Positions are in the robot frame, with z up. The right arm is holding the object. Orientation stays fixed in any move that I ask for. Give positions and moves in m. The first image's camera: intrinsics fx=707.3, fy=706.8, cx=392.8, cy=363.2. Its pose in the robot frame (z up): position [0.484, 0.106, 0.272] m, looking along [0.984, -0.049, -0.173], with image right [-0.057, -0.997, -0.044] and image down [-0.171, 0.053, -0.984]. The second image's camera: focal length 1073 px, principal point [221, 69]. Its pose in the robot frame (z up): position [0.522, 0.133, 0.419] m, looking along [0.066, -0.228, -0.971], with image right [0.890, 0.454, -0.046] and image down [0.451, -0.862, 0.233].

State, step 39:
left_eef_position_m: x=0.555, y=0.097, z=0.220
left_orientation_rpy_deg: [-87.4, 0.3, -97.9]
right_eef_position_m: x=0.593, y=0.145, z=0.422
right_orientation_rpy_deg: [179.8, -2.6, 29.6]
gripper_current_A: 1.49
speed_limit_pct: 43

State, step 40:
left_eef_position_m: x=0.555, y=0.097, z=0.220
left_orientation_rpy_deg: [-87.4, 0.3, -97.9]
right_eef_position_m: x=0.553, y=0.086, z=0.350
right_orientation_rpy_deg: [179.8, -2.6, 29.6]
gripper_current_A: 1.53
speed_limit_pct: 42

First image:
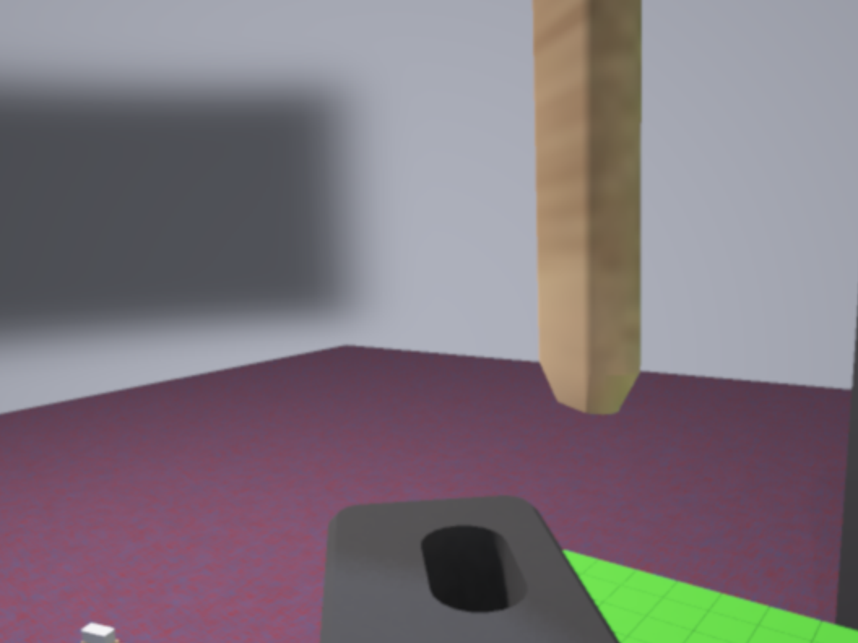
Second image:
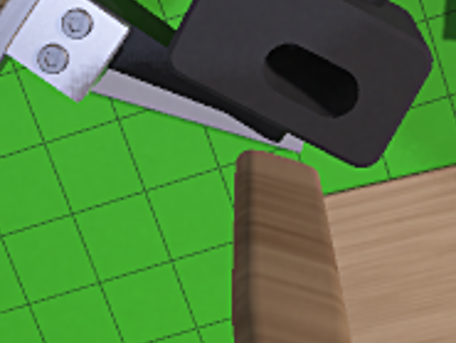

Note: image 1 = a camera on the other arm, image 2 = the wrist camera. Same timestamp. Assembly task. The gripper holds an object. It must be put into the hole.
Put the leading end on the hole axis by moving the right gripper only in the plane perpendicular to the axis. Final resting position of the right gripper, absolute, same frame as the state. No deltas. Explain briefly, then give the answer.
Now at x=0.553, y=0.086, z=0.350
Move by x=0.000, y=0.011, z=0.000
x: 0.553 + 0.000 = 0.553
y: 0.086 + 0.011 = 0.097
z: 0.350 + 0.000 = 0.350
Answer: x=0.553, y=0.097, z=0.350

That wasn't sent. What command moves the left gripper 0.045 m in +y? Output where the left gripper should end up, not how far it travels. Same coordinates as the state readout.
x=0.555, y=0.142, z=0.220

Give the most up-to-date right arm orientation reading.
[179.8, -2.6, 29.6]
